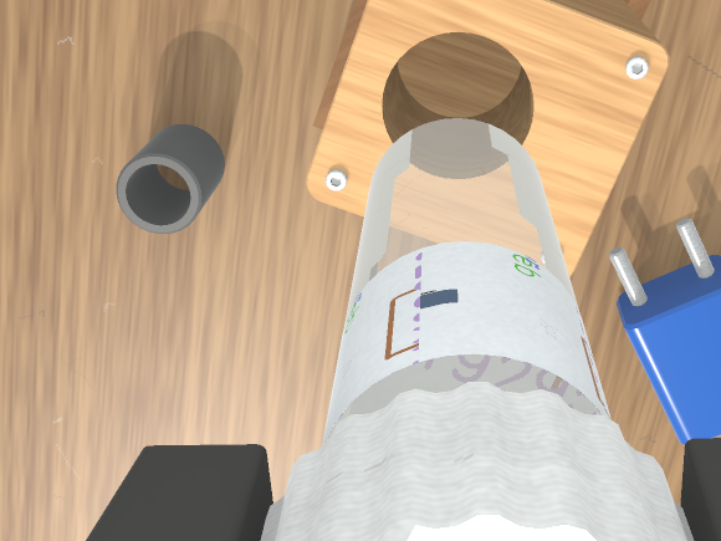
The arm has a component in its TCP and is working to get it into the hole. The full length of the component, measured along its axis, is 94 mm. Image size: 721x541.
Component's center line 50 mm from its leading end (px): (464, 369)
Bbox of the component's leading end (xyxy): [377, 125, 534, 271]
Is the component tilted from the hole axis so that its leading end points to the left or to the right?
Left
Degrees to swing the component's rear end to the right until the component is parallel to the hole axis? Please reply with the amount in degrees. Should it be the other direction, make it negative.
-2
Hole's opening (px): (457, 107)
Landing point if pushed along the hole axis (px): (458, 130)
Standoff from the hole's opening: 0.0366 m
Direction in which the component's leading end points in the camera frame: [0.01, -0.35, 0.94]
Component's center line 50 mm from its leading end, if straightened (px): (450, 368)
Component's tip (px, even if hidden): (455, 200)
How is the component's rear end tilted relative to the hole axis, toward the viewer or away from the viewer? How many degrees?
0 degrees
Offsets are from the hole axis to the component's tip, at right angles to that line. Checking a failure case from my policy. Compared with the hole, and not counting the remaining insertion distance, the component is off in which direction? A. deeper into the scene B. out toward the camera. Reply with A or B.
A
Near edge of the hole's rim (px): (460, 32)
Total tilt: 2 degrees
